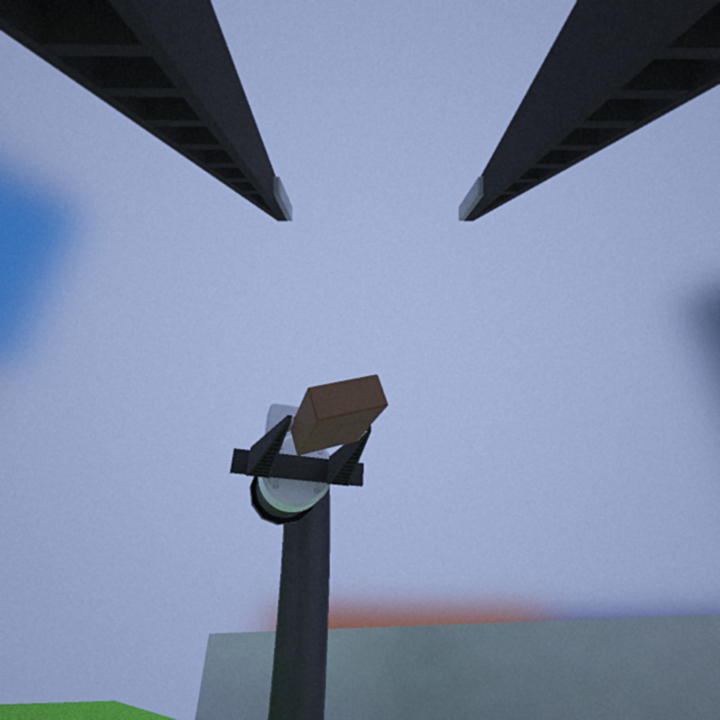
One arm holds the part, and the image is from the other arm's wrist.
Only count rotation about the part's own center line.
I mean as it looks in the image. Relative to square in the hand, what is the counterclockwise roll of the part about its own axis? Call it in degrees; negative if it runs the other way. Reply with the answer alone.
+21
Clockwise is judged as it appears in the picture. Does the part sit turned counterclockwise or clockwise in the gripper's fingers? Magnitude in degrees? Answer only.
21 deg counterclockwise
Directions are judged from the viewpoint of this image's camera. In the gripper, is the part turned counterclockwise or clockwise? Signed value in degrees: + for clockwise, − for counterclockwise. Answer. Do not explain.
-21
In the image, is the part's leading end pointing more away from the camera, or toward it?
toward
